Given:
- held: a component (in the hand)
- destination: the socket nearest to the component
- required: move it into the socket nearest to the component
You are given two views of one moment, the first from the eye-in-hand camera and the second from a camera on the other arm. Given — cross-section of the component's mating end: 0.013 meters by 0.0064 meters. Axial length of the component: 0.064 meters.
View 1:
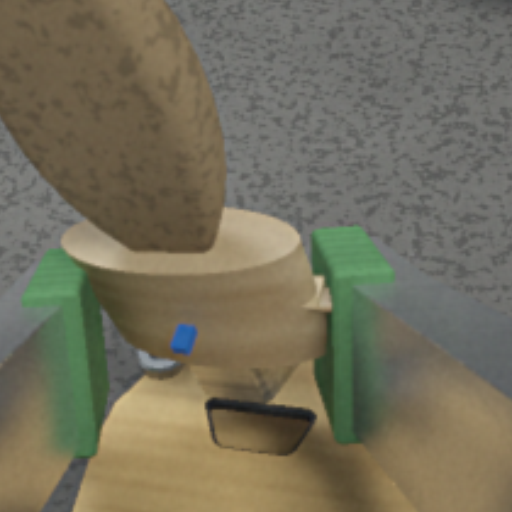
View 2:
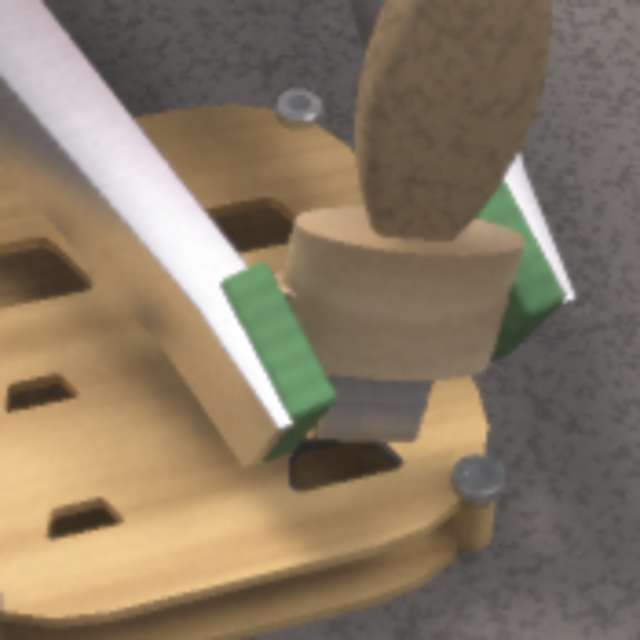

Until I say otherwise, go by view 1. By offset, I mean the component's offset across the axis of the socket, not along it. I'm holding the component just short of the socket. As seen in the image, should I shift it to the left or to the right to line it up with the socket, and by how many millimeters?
To the right, 1.5 mm

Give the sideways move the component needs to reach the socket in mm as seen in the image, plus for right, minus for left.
+1.5 mm

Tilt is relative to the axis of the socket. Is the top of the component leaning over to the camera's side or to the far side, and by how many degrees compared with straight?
To the camera's side, 6 degrees.

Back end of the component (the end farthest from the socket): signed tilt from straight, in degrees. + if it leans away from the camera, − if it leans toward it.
-6°

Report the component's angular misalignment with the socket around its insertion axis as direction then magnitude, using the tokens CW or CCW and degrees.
CW 8

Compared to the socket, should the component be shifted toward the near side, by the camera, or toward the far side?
Toward the near side, 2.0 mm.

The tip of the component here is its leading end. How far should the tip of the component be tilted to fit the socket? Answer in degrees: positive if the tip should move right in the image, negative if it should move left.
-15°

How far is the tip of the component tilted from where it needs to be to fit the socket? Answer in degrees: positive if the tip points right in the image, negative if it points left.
+15°
